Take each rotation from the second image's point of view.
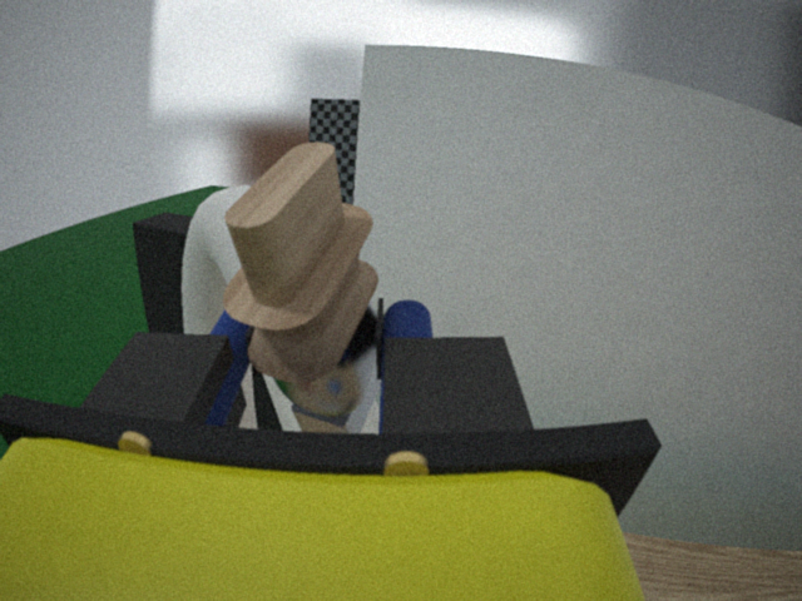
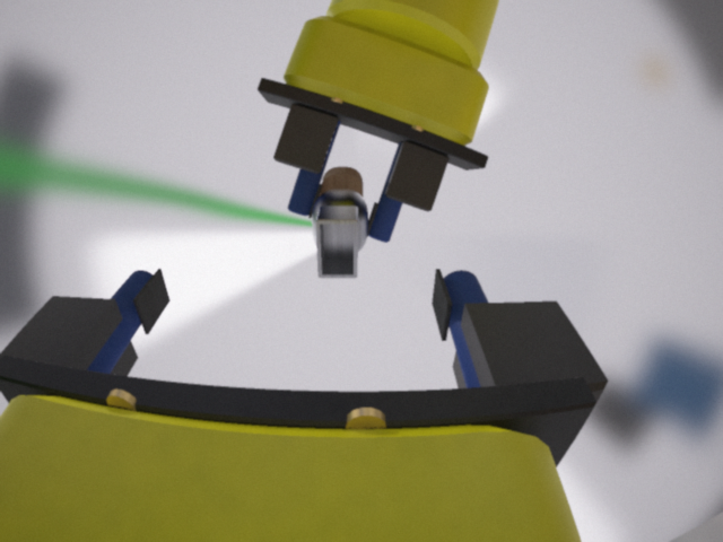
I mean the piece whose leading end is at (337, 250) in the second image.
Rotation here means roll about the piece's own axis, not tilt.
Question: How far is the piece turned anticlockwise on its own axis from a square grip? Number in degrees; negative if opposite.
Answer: 19
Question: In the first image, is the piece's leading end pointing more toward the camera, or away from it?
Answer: away
